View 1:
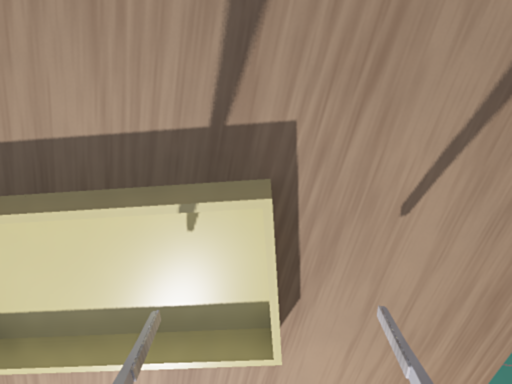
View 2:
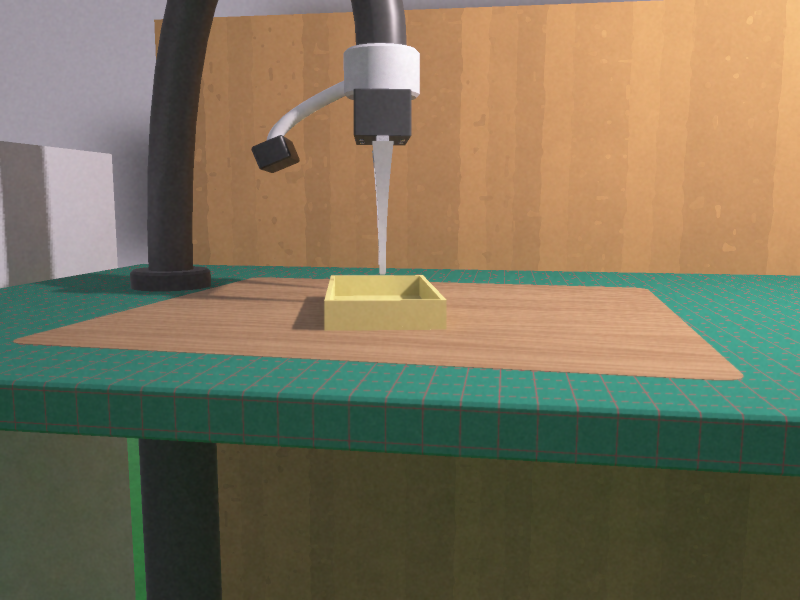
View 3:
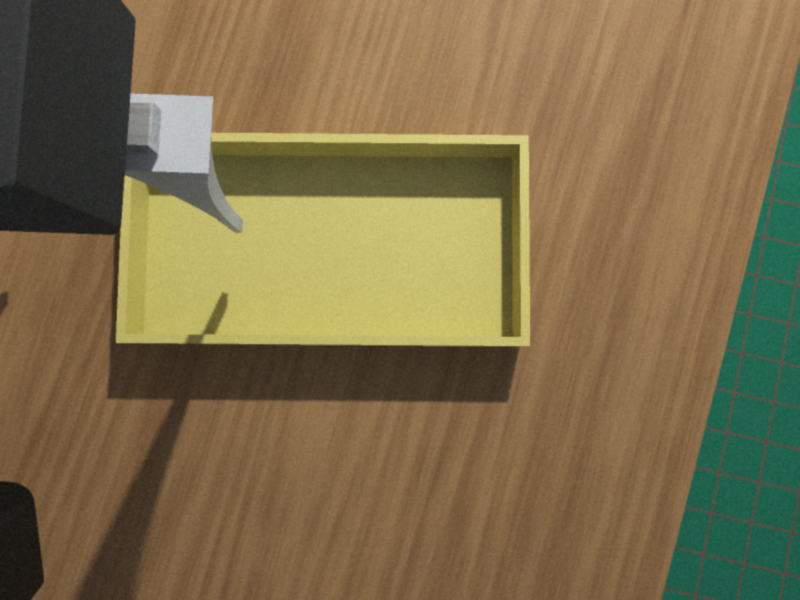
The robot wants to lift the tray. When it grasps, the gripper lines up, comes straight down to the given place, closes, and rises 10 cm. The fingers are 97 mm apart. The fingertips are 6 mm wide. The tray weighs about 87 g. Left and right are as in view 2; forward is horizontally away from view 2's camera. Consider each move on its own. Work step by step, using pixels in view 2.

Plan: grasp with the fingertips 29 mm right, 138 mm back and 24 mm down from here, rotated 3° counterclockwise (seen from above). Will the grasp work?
Open fingertips: (406, 304) and (419, 323)
Their height above the table: 7 mm
Way in: clear.
The fingers overlap it by 17 mm from their tips.
Width at the pads: 3 mm
Once gripped, the pads press on it head-on.
Weight: about 87 g
Center of mass: (380, 304), 93 mm horizontally from the middle of where it's gripped
The pads can hold that.
Answer: Yes.

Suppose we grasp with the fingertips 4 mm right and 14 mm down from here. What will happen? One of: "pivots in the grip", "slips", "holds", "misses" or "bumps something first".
Open fingertips: (384, 277) and (386, 288)
Their height above the table: 16 mm
Way in: clear.
The fingers overlap it by 7 mm from their tips.
Width at the pads: 3 mm
Once gripped, the pads press on it head-on.
Weight: about 87 g
Center of mass: (380, 304), 90 mm horizontally from the middle of where it's gripped
The pads can hold that.
Answer: holds

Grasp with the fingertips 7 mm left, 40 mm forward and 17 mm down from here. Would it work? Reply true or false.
Open fingertips: (376, 276) and (376, 286)
Their height above the table: 14 mm
Way in: clear.
The fingers overlap it by 10 mm from their tips.
Width at the pads: 3 mm
Once gripped, the pads press on it head-on.
Weight: about 87 g
Center of mass: (380, 304), 90 mm horizontally from the middle of where it's gripped
The pads can hold that.
Answer: true
